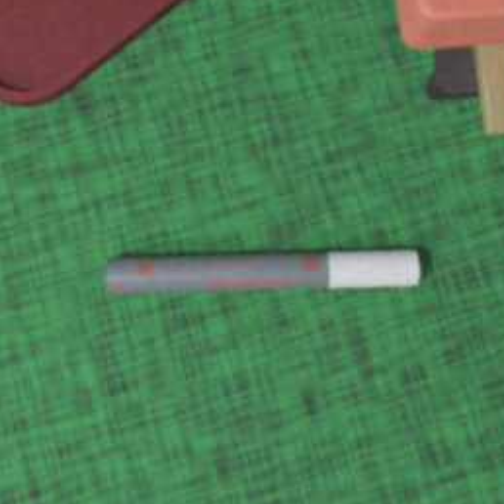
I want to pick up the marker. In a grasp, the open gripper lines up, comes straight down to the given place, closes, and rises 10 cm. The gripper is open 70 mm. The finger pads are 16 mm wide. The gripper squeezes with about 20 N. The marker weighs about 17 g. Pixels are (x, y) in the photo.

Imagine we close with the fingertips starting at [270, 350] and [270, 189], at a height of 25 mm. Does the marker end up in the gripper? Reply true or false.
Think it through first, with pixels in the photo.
Way in: clear.
Between the pads: nothing. They close 9 mm short of it.
Answer: false
